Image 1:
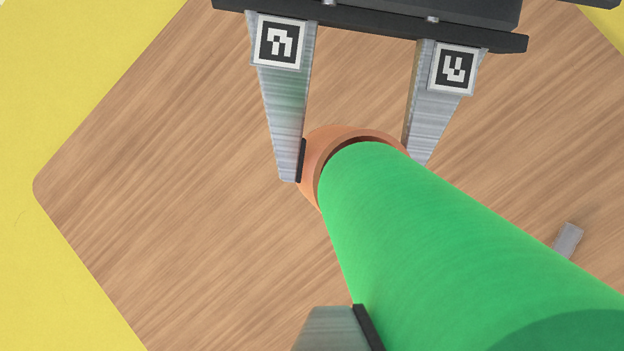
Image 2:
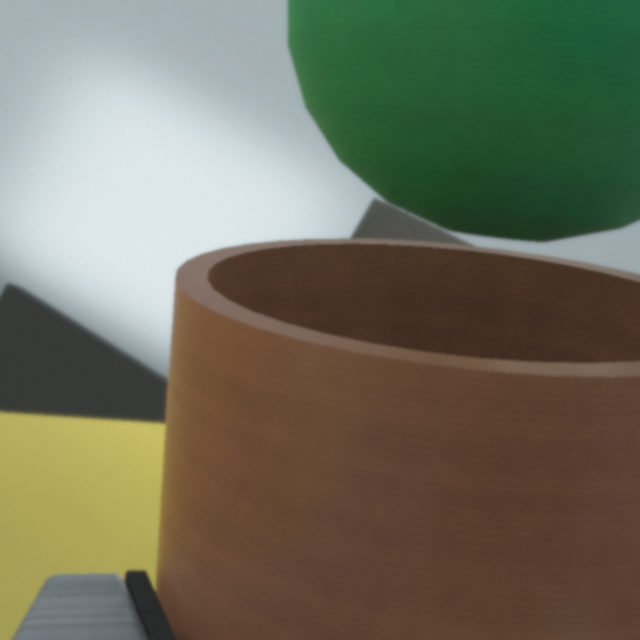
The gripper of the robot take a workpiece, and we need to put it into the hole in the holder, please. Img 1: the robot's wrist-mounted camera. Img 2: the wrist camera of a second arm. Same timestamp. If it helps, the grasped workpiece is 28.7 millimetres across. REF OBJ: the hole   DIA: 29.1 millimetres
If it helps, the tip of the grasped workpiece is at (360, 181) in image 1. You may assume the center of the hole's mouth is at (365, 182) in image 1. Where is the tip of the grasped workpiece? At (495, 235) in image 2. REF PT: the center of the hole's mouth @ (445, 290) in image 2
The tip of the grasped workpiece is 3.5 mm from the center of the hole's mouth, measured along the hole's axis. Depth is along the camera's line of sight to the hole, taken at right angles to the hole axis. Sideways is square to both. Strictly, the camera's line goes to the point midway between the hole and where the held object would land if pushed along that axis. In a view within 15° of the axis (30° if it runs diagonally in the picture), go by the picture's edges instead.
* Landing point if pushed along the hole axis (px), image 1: (357, 180)
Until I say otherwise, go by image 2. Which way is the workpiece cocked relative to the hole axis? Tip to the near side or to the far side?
Near side
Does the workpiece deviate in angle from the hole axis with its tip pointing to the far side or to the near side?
Near side
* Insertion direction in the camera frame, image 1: [-0.16, -0.12, 0.98]
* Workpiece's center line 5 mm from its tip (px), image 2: (510, 152)
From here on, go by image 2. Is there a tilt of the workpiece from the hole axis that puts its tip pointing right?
No
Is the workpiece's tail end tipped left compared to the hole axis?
No
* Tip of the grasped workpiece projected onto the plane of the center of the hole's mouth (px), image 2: (487, 291)
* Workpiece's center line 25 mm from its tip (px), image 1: (376, 202)
